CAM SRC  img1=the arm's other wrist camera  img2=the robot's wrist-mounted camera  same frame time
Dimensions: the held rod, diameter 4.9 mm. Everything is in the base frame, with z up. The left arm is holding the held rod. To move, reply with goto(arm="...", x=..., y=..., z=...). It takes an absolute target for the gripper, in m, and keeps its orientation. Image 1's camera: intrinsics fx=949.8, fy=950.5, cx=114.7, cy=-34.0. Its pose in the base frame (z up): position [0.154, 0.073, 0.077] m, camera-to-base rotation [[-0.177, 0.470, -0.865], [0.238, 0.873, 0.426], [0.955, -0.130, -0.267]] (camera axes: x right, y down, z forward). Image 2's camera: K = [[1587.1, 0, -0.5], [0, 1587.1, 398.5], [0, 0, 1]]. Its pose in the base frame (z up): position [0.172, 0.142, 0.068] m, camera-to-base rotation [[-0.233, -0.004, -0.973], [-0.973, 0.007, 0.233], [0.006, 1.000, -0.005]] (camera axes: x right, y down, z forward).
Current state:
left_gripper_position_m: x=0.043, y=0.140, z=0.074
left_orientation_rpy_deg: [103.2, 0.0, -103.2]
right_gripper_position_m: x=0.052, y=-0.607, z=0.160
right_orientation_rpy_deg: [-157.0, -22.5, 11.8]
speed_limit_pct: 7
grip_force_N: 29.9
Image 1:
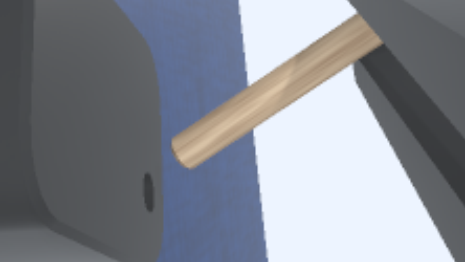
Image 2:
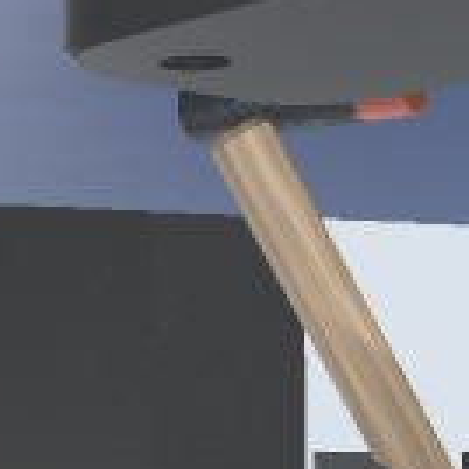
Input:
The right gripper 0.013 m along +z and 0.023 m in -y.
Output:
goto(arm="right", x=0.052, y=-0.630, z=0.173)
